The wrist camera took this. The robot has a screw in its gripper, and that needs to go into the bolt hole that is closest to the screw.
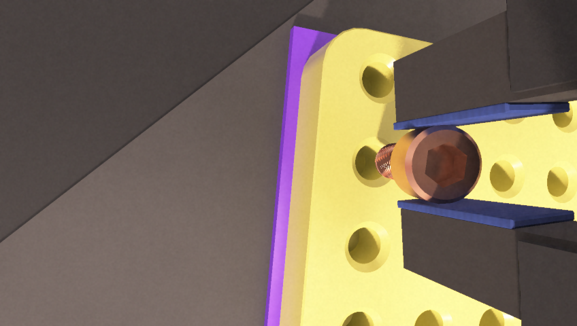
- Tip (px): (392, 161)
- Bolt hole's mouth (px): (375, 162)
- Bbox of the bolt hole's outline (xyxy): [358, 143, 391, 180]
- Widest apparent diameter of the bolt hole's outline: 37 px
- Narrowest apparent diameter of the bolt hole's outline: 32 px
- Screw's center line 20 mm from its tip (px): (421, 163)
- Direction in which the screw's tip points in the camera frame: [-0.06, -0.02, 1.00]
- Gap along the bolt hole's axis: 5.0 mm
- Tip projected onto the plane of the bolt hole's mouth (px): (382, 161)
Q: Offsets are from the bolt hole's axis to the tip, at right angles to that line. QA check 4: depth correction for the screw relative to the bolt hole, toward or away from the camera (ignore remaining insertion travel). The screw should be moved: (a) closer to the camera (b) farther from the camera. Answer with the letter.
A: a
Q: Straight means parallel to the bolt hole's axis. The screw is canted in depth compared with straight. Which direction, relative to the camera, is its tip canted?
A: Away from the camera
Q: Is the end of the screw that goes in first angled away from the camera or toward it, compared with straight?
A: away
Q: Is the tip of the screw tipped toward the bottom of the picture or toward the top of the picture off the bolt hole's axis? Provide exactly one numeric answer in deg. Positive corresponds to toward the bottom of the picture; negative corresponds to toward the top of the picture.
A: -1.5
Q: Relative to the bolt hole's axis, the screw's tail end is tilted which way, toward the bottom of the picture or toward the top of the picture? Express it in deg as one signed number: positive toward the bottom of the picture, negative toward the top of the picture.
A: 1.5
